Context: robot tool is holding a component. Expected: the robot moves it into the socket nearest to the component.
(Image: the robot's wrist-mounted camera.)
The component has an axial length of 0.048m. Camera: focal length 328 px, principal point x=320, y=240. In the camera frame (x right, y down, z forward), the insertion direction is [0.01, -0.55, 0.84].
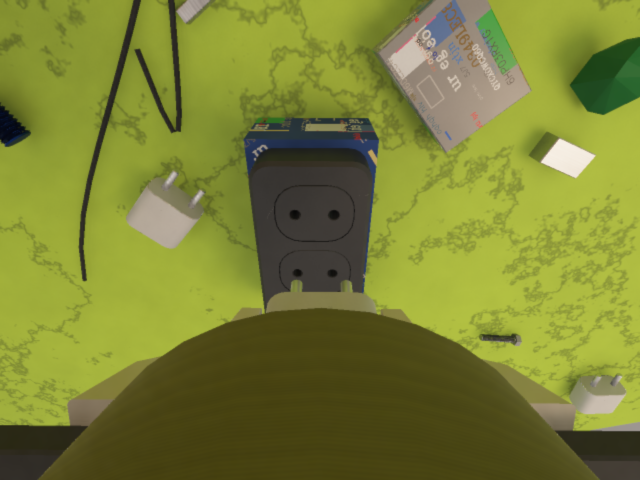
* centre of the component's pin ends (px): x=321, y=283
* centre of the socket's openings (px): x=314, y=215
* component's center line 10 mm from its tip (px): x=321, y=301
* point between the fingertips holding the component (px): x=321, y=341
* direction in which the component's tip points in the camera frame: [0.01, -0.55, 0.84]
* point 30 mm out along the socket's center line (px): x=312, y=250
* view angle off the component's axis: 41°
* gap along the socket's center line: 42 mm
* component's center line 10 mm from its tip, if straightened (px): x=321, y=301
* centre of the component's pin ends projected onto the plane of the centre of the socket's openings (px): x=321, y=227
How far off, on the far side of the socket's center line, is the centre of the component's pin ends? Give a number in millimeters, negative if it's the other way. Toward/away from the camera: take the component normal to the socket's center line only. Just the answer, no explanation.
+7
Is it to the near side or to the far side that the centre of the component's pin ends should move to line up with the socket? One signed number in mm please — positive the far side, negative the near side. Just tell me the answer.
-7
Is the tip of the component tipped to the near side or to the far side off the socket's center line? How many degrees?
0°
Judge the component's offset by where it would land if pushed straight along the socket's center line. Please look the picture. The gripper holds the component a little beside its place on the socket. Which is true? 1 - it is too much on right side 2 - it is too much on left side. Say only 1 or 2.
1
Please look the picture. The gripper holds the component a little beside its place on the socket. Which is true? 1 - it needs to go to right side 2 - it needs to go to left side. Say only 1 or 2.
2
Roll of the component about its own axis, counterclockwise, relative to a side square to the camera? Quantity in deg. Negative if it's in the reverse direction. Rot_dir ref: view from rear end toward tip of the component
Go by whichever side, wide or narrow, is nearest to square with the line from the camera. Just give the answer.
0
